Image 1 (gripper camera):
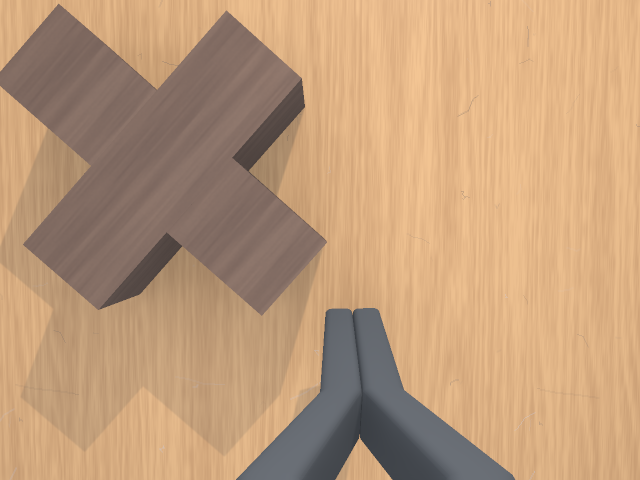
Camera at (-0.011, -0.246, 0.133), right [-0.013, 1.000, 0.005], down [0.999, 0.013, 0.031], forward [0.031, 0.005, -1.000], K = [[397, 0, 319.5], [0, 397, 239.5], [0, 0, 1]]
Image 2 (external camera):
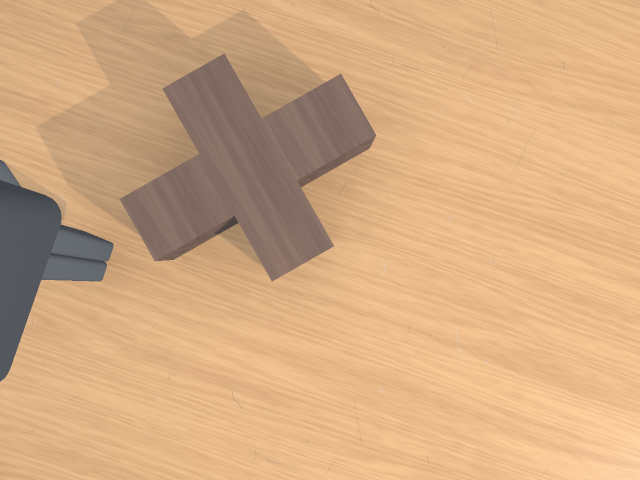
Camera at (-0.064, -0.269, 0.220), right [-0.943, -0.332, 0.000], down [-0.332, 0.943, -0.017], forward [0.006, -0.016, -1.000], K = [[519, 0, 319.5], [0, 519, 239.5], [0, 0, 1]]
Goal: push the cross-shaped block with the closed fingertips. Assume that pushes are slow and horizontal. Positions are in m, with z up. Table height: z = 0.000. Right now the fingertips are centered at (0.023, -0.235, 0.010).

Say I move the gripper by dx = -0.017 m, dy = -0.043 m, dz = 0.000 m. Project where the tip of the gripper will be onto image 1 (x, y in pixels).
(213, 279)

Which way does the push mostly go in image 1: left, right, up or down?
left

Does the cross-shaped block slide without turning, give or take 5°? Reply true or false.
false

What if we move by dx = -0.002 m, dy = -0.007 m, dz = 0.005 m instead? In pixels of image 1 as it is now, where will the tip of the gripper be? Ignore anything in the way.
(328, 330)
